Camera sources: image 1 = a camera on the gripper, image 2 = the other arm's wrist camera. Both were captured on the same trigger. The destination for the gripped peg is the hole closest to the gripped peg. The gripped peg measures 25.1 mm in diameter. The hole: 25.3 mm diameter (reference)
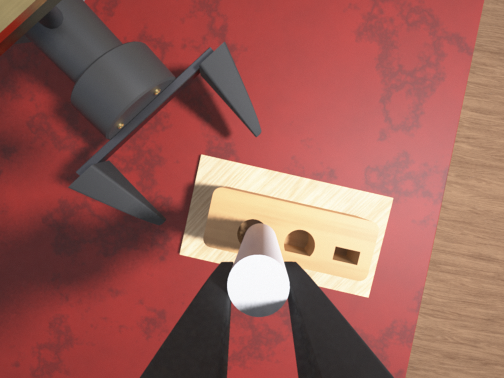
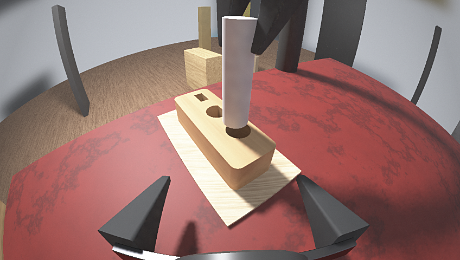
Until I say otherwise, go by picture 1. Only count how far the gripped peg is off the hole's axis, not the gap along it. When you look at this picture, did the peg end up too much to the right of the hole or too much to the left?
right
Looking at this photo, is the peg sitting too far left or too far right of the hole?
It's sitting too far right.
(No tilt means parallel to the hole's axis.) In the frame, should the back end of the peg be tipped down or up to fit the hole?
down
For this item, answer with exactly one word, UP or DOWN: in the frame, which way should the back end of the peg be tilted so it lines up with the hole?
DOWN
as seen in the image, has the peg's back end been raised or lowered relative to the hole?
it's been raised.
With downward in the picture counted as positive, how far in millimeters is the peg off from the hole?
+2.2 mm
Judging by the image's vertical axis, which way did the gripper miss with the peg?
Down
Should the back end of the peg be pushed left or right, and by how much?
Right, 1.7°
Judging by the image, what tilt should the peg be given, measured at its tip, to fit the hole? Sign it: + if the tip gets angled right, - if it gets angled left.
-1.7°
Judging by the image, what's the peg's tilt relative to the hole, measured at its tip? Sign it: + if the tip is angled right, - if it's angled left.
1.7°
